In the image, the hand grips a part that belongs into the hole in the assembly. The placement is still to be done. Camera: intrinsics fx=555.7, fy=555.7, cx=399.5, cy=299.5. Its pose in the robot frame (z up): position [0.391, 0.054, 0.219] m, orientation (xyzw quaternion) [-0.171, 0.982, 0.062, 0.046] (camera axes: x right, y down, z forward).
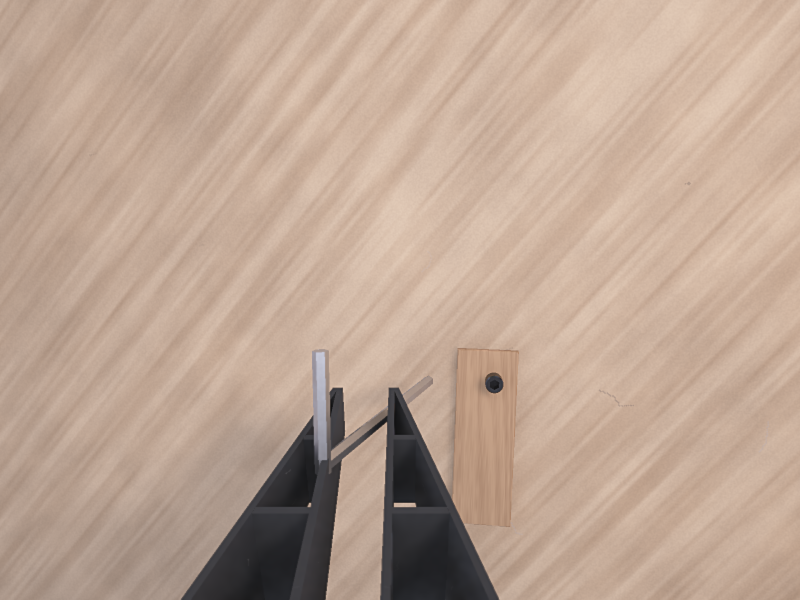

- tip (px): (428, 380)
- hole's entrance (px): (494, 384)
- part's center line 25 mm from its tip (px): (404, 400)
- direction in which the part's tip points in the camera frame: [0.37, -0.12, 0.92]
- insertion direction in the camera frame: [0.11, -0.11, 0.99]
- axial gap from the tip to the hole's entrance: 12.1 mm
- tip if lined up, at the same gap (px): (496, 393)
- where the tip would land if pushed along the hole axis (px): (430, 372)
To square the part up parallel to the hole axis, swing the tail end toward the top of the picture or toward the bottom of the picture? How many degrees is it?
up, 1°
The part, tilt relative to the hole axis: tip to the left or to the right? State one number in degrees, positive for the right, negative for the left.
+15
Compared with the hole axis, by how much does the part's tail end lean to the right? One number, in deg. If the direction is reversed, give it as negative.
-15
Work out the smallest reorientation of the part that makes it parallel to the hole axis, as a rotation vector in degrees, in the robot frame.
[6, -14, 0]
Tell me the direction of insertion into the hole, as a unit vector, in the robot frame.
[0.00, 0.00, -1.00]
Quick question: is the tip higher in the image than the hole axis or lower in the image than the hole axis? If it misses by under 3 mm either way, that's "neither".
higher
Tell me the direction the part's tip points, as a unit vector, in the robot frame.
[-0.24, -0.11, -0.97]
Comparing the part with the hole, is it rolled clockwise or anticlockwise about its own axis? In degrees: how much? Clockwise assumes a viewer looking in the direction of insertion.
anticlockwise, 1°
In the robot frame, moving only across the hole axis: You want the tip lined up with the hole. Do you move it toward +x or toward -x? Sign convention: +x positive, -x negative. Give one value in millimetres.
-24.4
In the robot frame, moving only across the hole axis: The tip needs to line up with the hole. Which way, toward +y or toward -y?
-y
